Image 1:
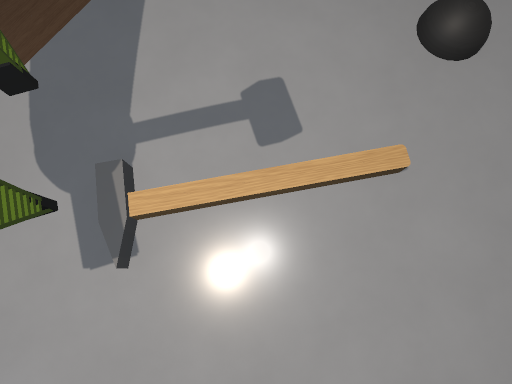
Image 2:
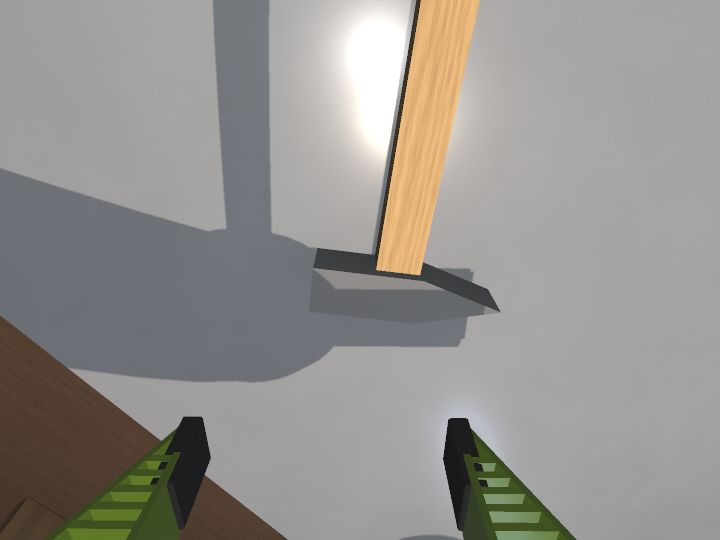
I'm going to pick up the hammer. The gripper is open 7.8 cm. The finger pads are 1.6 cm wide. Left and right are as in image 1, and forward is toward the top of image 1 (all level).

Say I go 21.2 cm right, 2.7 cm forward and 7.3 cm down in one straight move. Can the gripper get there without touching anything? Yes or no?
Yes
